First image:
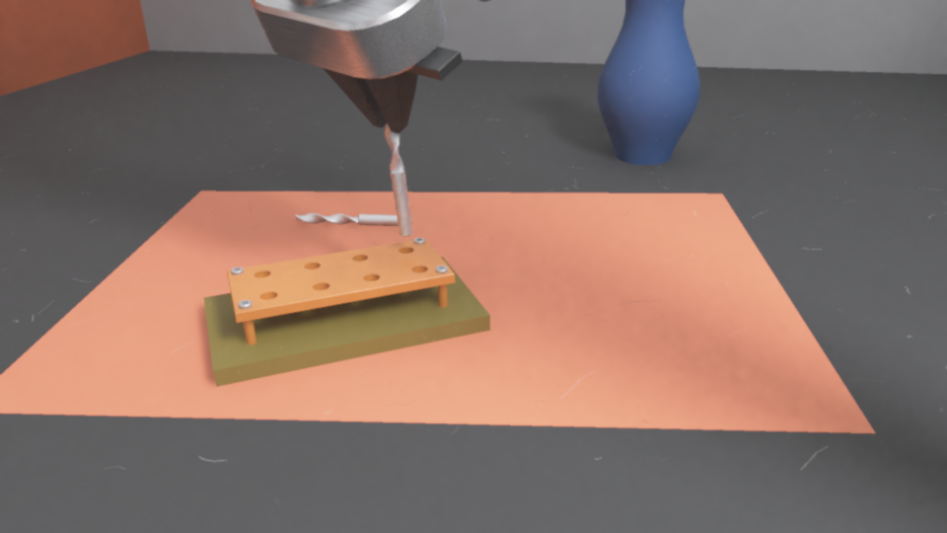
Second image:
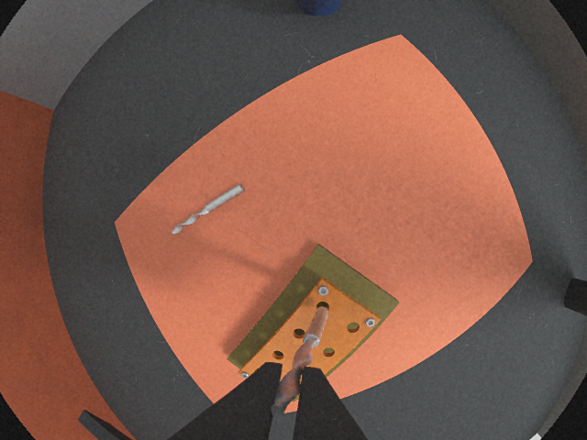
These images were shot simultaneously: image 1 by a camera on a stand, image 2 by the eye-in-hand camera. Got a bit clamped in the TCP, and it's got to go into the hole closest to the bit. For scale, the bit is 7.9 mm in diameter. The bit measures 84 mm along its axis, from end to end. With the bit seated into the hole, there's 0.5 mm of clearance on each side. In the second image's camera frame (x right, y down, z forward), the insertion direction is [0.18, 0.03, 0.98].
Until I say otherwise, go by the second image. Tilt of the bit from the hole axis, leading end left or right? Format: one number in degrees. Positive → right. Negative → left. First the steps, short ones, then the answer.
Leading end at (322, 311)
50 mm back along its center line: (304, 355)
If it were straight, that would be at (318, 359)
The difference has a component of 13.9 px left
At about 2.43 px/mm, that's 13.9 / 2.43 = 5.7 mm
Its back end leans asin(5.7 / 50) = 7° that way, so its leading end points right
So: 7
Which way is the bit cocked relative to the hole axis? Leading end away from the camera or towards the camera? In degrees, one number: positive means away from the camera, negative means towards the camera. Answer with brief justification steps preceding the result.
If it were straight, the bit would be seen about 25° from end-on
It's seen about 24° from end-on
Its back end leans 25 - 24 = 1° towards the camera, so its leading end points away from the camera
So: 1
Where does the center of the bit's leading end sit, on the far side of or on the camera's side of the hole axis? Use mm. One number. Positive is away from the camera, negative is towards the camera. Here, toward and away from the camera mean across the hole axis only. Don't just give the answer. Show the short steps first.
The second image: leading end at (322, 311), hole at (322, 307)
The first image: leading end at (406, 234), hole at (406, 250)
Let g be the gap along the axis, d the offset away from the second image's camera, and s the offset to the right in the second image
s ≈ 0.0 mm
In the second image it looks 2.8 mm out along the axis: 0.4 g + 0.92 d = 2.8
In the first image it looks 8.8 mm out along the axis: 0.91 g - 0.31 d - 0.27 s = 8.8
Solving: g = 9.3 mm, d = -1.0 mm
So: -1.0
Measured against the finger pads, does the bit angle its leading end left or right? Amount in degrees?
11° right
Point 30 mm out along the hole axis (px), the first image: (403, 201)
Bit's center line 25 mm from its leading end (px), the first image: (400, 192)
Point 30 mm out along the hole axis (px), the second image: (321, 328)
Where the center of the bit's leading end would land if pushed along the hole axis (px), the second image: (322, 306)
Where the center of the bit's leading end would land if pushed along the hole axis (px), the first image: (407, 249)
